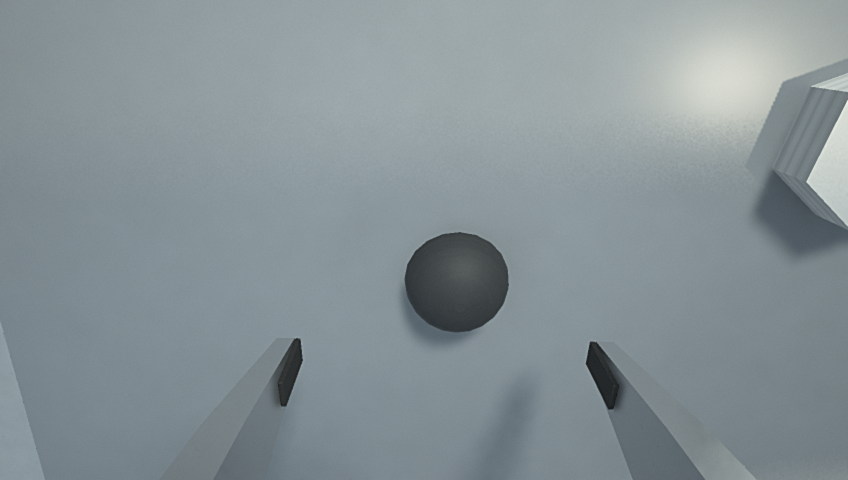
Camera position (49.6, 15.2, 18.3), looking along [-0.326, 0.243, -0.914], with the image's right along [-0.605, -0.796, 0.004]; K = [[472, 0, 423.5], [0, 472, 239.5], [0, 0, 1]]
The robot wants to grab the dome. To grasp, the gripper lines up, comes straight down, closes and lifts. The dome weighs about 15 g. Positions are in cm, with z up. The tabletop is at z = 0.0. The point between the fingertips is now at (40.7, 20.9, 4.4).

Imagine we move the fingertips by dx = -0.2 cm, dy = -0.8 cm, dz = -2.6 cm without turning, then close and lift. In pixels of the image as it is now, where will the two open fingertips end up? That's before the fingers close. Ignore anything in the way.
(334, 304) and (586, 307)

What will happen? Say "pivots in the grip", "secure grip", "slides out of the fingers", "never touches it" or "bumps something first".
slides out of the fingers

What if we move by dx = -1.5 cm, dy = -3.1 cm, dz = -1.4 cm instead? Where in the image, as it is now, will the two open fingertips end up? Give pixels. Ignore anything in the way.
(396, 310) and (664, 314)

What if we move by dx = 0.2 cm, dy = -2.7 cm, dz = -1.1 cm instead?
(359, 290) and (639, 294)

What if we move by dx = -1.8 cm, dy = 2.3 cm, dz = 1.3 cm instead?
(282, 435) and (568, 437)
